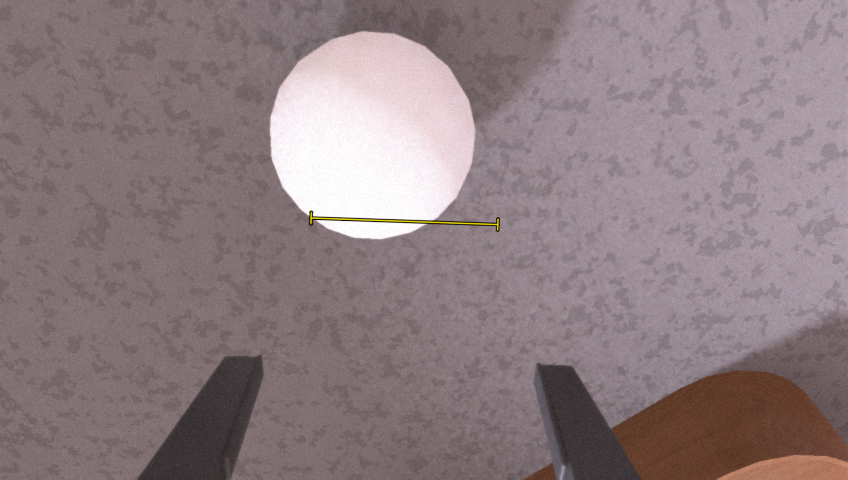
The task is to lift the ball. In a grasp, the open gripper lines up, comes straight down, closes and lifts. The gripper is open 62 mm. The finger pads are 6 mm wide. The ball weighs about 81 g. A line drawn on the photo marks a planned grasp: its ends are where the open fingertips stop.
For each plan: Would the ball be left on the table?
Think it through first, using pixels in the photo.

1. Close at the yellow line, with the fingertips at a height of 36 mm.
Open fingertips: (311, 218) and (497, 224)
Way in: clear.
The fingers overlap it by 16 mm from their tips.
They only catch its edge, so the first finger pushes it aside.
Answer: Yes.
